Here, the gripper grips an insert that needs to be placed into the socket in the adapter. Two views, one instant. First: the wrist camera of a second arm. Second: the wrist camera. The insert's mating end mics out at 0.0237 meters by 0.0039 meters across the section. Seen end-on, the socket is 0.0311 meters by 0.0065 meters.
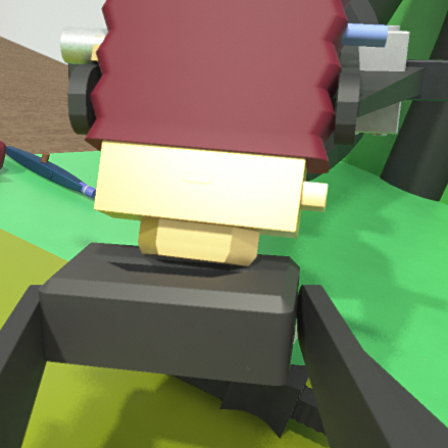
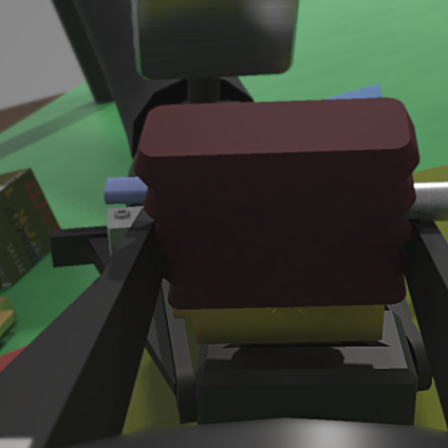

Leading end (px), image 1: (192, 259)
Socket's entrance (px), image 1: (173, 267)
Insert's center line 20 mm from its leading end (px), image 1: (206, 155)
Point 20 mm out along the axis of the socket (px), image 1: (174, 161)
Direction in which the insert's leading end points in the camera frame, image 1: [-0.13, 0.99, 0.02]
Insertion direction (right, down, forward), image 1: [-0.01, 0.93, 0.36]
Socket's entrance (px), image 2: (305, 336)
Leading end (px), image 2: (291, 337)
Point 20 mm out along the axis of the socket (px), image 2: (305, 255)
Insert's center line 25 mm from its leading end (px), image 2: (285, 260)
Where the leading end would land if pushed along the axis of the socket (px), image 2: (291, 342)
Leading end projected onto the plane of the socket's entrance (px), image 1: (192, 264)

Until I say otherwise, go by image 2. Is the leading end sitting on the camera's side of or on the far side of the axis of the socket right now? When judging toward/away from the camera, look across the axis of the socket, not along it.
Camera's side

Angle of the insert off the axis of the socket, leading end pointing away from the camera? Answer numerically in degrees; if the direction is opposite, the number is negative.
21

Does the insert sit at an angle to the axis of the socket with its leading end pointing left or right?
Right

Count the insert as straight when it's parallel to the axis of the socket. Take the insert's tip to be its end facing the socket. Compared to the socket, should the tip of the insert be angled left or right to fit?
Left.

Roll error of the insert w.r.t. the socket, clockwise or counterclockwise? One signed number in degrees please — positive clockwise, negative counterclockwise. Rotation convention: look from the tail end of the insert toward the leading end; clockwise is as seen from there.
2

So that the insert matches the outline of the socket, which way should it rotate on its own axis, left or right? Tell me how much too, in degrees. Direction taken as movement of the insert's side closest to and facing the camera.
2° right

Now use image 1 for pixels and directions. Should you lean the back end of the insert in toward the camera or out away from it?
toward
